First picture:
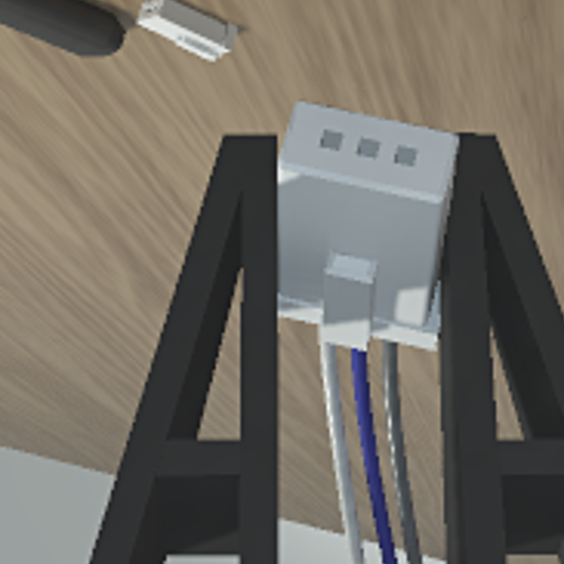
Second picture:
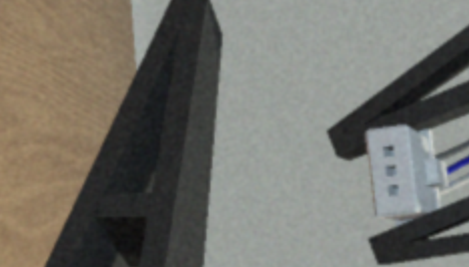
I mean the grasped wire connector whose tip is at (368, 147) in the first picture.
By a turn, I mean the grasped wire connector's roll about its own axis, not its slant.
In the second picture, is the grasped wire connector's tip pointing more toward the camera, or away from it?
Toward
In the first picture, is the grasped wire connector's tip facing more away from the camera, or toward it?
Toward
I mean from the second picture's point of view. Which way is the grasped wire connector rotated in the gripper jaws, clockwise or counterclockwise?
Clockwise
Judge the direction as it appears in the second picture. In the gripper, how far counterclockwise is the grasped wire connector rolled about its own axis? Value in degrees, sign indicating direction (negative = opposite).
-14
